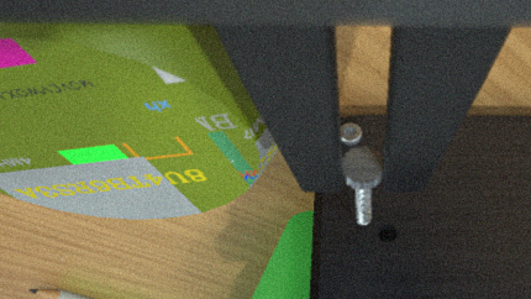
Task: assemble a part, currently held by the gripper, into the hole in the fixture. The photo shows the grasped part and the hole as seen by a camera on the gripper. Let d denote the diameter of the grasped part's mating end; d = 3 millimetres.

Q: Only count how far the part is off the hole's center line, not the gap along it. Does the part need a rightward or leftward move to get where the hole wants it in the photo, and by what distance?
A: Rightward, 4.8 mm
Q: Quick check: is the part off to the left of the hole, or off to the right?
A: It's off to the left.
